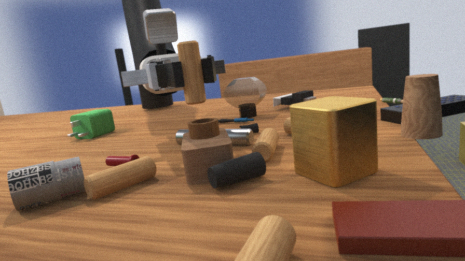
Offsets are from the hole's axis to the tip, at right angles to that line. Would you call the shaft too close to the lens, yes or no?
No
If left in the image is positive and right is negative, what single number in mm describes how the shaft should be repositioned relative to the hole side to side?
-3.6 mm
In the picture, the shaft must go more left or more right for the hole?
More right
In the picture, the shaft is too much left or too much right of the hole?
Too much left
